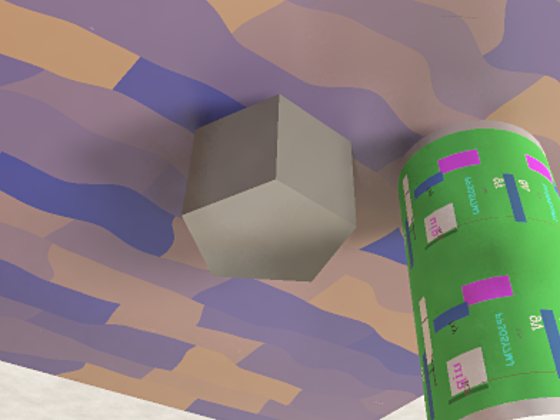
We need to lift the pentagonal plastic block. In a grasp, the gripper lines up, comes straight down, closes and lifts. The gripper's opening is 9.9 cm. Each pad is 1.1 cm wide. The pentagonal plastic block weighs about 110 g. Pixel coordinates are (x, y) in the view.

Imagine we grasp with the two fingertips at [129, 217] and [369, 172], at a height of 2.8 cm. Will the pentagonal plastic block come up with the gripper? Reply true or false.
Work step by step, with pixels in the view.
Way in: clear.
The fingers overlap it by 1.7 cm from their tips.
Width at the pads: 5.7 cm
Once gripped, the pads press on it about 20° from head-on.
Weight: about 110 g
Center of mass: [270, 193], 0.8 cm horizontally from the middle of where it's gripped
The pads can hold that.
Answer: true
